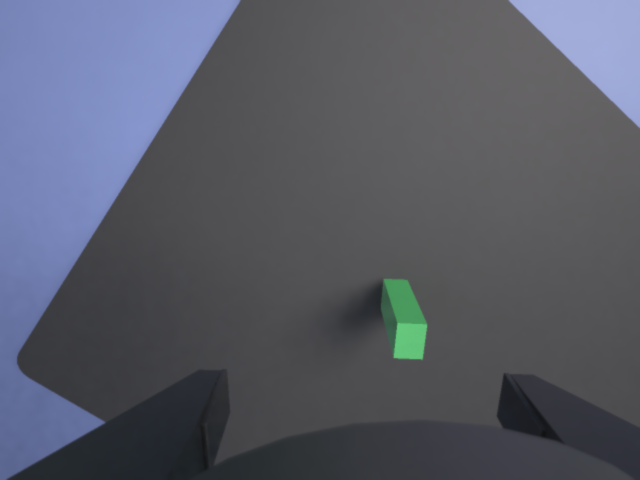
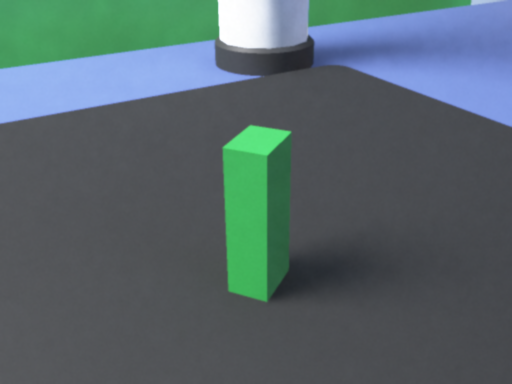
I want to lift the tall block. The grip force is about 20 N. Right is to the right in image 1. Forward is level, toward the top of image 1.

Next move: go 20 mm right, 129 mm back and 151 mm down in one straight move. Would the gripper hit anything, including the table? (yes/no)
no
